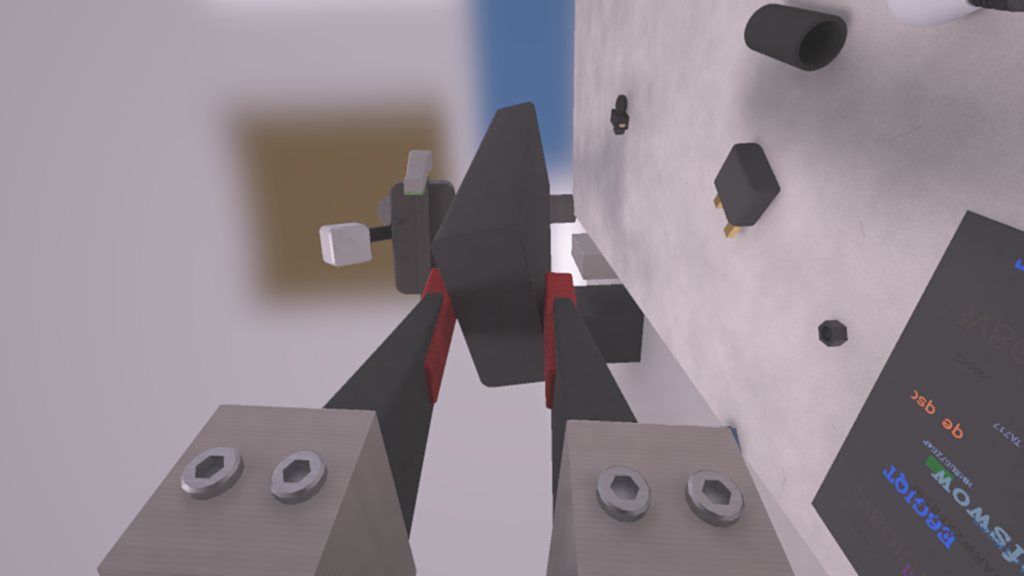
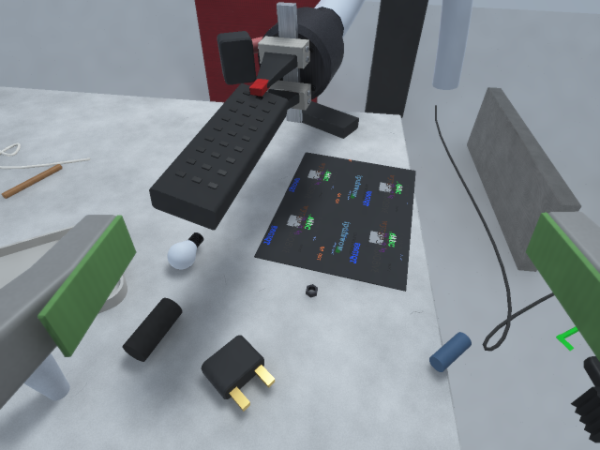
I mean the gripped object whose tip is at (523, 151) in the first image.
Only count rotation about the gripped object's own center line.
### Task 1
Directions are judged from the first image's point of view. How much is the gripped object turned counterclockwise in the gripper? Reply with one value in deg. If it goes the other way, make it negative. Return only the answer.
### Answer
+14

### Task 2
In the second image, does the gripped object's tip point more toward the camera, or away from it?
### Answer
toward

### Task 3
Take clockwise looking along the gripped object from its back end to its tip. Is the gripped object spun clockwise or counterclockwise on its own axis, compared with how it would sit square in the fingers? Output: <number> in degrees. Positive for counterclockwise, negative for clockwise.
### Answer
+14

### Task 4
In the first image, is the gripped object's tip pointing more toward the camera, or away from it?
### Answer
away

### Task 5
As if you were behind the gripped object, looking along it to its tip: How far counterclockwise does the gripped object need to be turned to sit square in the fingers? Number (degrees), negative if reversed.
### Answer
-14
